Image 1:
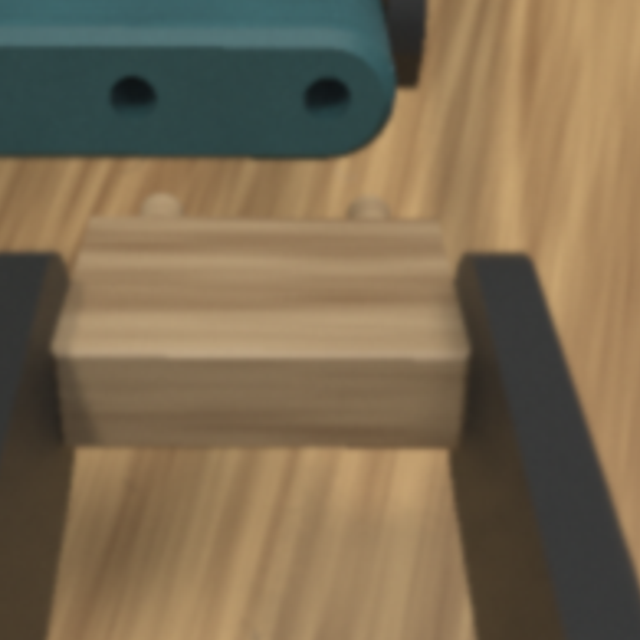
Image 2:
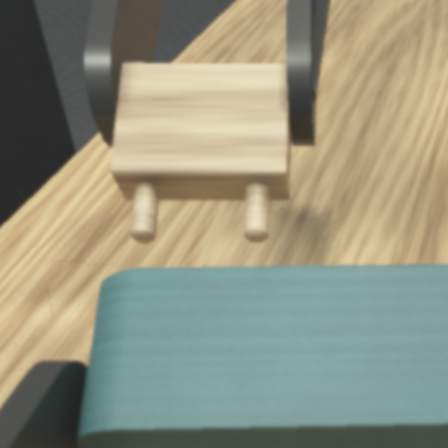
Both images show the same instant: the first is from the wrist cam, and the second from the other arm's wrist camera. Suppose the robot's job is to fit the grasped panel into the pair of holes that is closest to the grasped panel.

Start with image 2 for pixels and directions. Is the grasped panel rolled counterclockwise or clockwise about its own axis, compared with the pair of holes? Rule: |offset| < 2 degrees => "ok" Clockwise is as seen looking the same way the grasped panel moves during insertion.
ok

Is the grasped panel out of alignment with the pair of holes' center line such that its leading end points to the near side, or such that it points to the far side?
far side

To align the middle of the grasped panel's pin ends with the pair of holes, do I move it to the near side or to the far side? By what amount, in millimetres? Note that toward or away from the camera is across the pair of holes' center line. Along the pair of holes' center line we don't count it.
6.7 mm to the near side

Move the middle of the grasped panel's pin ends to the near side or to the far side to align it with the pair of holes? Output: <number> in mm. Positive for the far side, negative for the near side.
-6.7
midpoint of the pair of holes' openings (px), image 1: (230, 98)
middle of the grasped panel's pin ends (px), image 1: (265, 212)
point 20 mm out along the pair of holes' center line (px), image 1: (225, 188)
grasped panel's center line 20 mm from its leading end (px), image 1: (263, 305)
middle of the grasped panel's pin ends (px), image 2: (199, 238)
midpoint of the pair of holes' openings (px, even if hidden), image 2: (209, 286)
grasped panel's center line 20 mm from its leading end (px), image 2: (205, 147)
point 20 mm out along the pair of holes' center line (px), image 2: (216, 190)
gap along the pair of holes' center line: 13.9 mm
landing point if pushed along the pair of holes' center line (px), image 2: (194, 304)
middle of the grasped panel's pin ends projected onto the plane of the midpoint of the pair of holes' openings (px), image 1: (265, 149)

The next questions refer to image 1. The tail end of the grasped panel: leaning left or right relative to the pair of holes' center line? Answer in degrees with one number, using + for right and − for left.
-0.7
